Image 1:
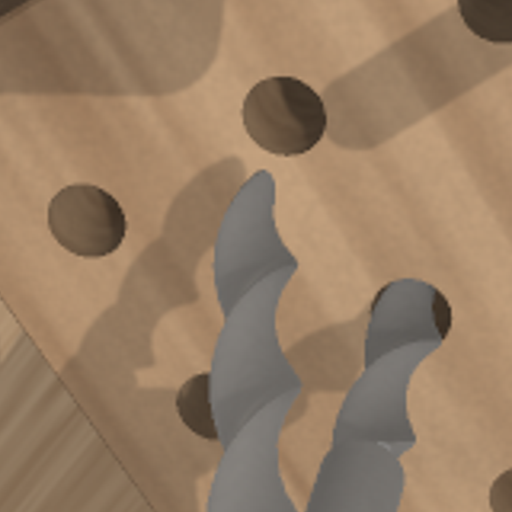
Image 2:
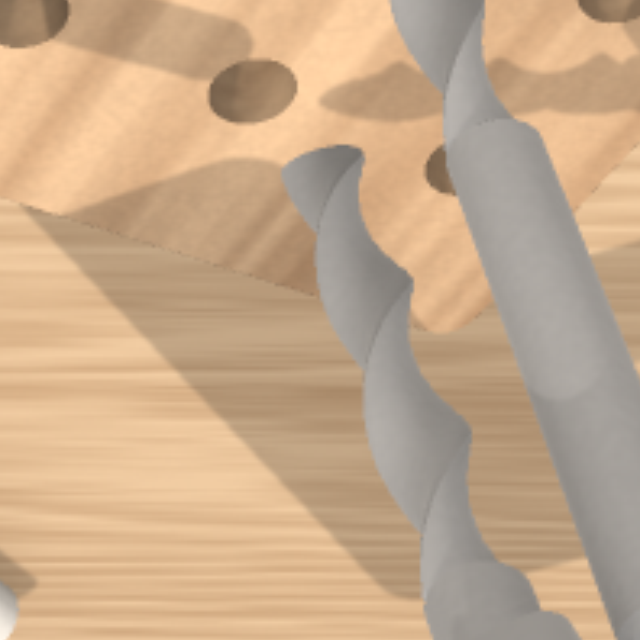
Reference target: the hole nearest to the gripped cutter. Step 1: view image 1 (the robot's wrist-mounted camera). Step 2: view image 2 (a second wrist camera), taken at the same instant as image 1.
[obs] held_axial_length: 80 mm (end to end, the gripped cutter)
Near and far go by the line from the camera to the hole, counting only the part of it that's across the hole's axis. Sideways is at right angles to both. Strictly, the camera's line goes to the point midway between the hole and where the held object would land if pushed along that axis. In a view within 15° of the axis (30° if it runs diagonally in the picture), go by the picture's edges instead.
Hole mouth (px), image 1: [284, 116]
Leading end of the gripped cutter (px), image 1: [255, 204]
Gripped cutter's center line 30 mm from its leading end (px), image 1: [255, 437]
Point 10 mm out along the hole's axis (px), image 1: [258, 167]
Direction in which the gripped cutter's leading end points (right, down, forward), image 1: [0.00, -0.56, 0.83]
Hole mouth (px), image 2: [252, 91]
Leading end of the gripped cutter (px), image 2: [322, 164]
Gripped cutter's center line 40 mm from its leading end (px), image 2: [458, 544]
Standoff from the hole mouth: 9.3 mm
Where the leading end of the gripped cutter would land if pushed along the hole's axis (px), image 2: [295, 75]
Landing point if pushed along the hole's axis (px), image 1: [279, 156]
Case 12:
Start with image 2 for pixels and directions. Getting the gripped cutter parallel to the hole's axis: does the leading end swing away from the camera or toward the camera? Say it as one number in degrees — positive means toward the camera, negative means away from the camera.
12.4
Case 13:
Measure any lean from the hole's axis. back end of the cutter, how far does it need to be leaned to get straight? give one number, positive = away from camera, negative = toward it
+12.4°
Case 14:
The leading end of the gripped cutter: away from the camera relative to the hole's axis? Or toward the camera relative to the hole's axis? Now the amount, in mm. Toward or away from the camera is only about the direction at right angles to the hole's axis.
Toward, 0.5 mm
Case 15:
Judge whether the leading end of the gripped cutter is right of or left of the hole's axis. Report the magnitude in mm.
Right, 3.4 mm
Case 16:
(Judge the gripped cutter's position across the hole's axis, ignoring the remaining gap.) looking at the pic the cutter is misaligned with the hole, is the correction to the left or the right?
to the left
